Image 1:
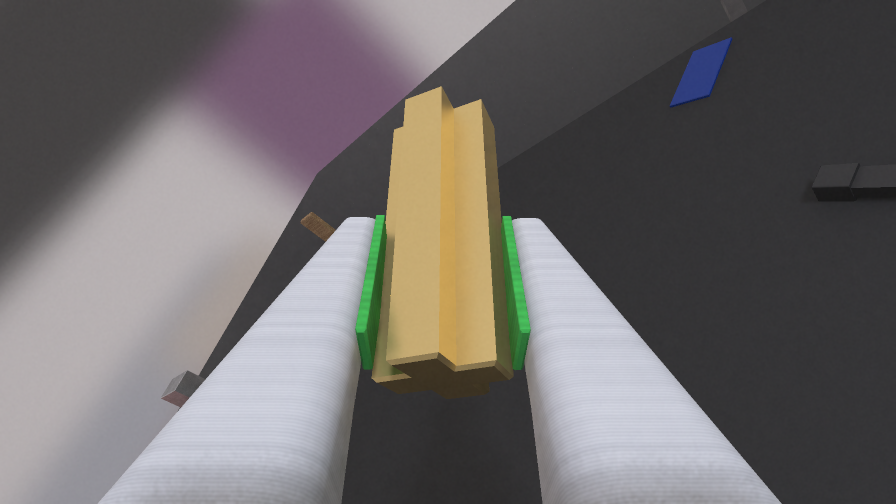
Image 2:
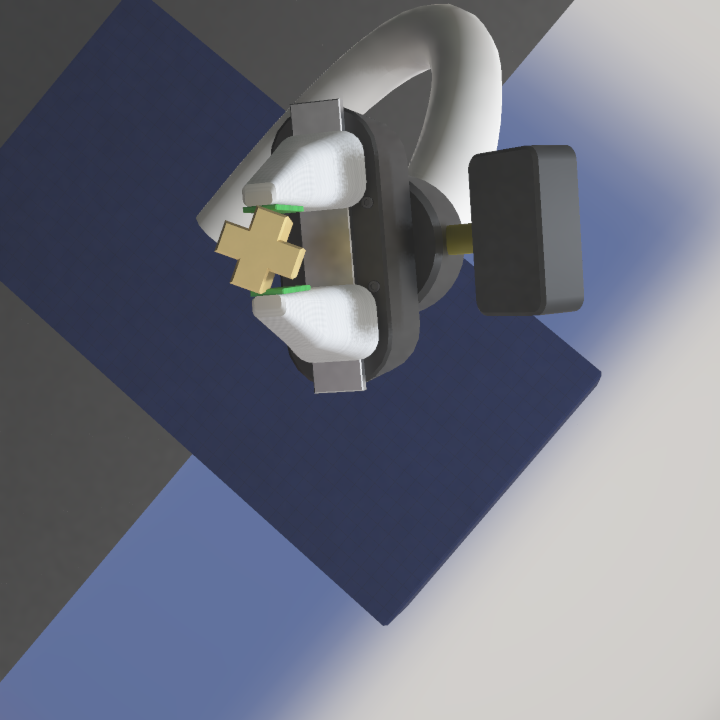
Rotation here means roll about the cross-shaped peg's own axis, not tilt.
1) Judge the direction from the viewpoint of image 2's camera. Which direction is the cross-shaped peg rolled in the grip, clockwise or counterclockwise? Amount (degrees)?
clockwise, 24°

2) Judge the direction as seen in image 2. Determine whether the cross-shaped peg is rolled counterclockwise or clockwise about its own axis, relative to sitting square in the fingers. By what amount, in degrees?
clockwise, 24°
